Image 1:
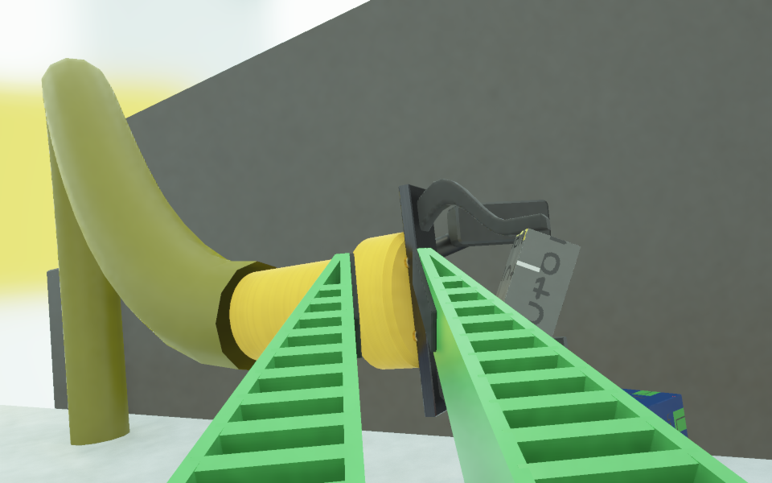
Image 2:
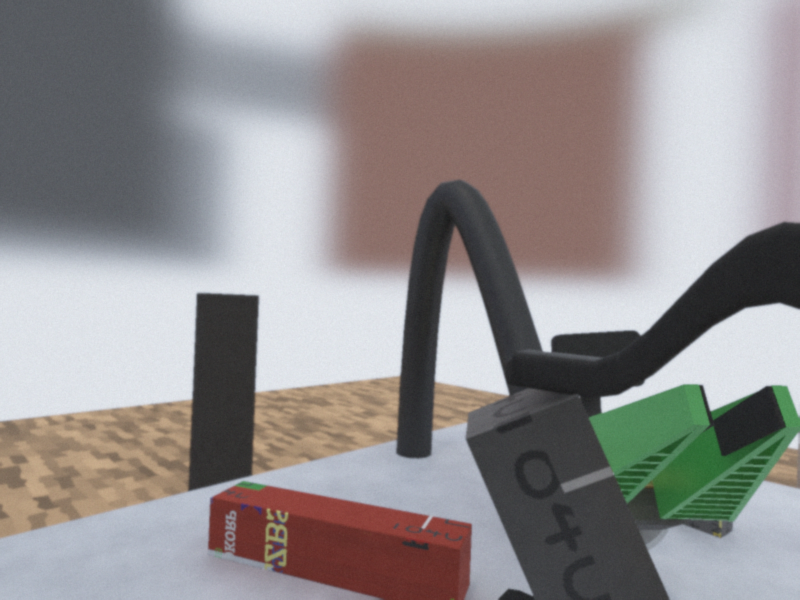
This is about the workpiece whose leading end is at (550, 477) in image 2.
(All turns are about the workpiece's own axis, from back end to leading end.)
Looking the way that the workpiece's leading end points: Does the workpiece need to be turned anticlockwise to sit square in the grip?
No
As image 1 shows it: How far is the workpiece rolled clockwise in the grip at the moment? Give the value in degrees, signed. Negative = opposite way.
+26
